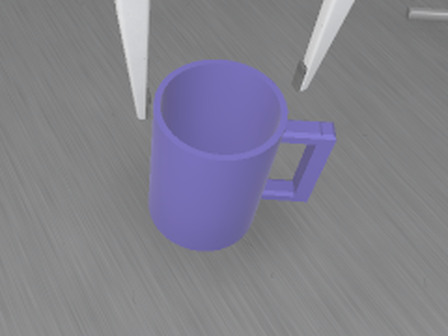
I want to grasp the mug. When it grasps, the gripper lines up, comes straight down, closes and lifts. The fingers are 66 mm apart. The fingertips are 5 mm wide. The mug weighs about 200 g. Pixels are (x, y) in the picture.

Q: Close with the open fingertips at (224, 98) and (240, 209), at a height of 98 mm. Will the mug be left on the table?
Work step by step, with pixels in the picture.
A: Way in: clear.
Between the pads: nothing. They close 2 mm short of it.
Answer: Yes
